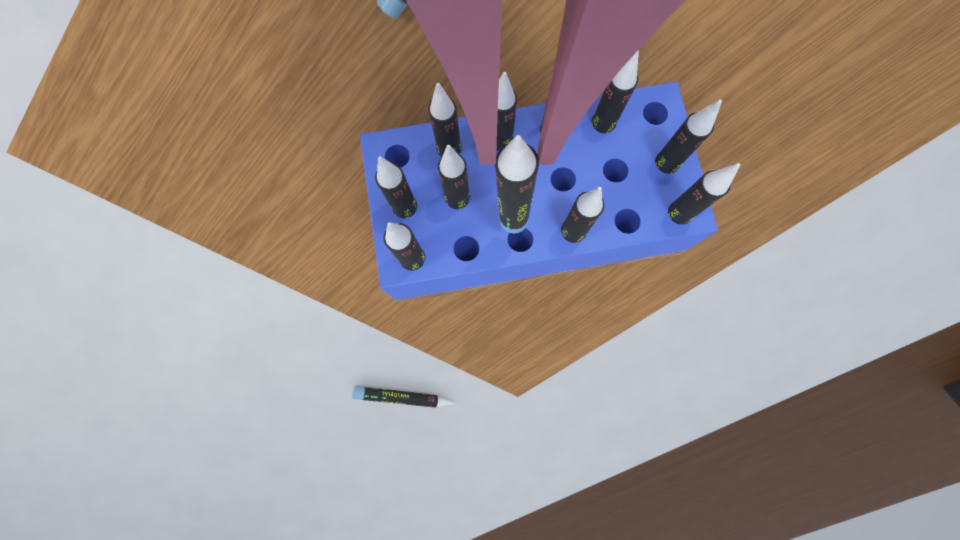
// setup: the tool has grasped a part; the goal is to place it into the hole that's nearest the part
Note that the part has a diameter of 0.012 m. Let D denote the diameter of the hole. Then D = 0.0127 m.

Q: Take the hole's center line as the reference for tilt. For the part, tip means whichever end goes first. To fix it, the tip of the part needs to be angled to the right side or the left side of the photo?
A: It needs to be angled to the left side.
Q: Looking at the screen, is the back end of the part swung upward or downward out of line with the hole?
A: downward
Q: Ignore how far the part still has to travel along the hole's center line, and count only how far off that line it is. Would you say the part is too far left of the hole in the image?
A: Yes
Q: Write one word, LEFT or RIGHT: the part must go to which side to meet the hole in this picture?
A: RIGHT
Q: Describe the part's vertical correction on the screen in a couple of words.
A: Move it down
